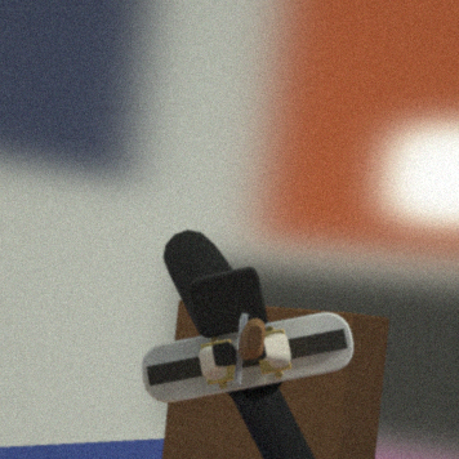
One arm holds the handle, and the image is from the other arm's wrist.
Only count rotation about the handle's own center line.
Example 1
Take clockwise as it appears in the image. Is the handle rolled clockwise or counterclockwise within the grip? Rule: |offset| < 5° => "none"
clockwise

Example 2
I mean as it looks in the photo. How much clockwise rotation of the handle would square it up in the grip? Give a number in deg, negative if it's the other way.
-17

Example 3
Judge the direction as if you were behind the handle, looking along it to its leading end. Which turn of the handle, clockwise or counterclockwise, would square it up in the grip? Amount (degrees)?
clockwise, 17°
